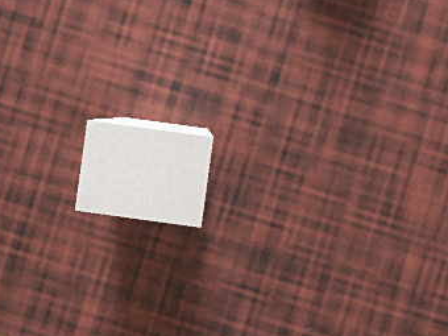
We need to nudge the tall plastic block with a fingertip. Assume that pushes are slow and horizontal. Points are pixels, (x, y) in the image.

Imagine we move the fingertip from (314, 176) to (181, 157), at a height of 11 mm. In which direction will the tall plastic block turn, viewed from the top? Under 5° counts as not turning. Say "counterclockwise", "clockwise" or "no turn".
no turn
